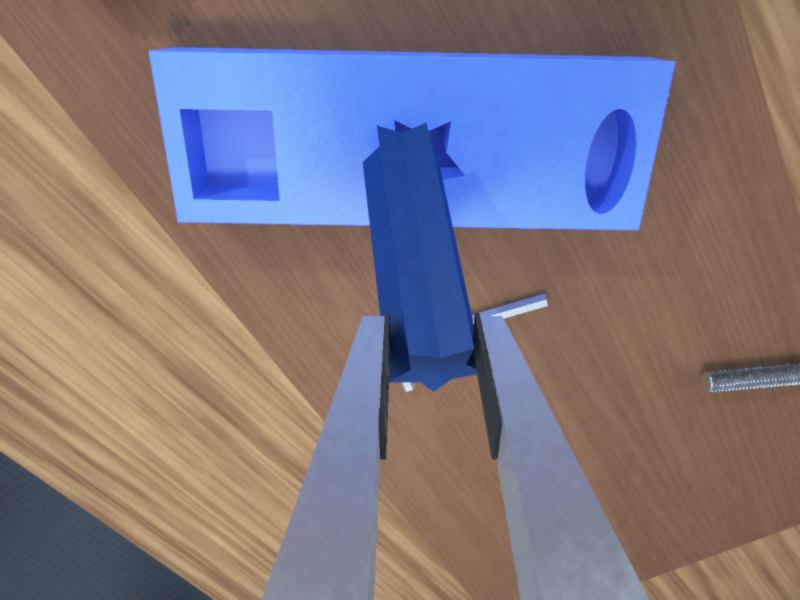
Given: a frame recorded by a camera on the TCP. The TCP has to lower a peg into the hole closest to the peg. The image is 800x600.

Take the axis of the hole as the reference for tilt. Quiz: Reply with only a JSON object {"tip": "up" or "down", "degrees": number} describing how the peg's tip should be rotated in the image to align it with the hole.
{"tip": "down", "degrees": 31}
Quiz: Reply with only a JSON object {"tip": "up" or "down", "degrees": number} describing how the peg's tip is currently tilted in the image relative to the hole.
{"tip": "up", "degrees": 31}
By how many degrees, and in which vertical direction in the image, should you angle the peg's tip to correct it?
31° down
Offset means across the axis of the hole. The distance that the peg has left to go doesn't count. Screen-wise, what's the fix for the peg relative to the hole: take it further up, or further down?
Take it further down on the screen.
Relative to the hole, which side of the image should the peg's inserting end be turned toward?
Right
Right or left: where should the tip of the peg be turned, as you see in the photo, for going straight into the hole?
right
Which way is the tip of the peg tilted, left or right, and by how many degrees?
Left, 7 degrees
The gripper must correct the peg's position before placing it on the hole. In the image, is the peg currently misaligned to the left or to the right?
To the left
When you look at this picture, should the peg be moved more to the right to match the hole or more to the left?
right
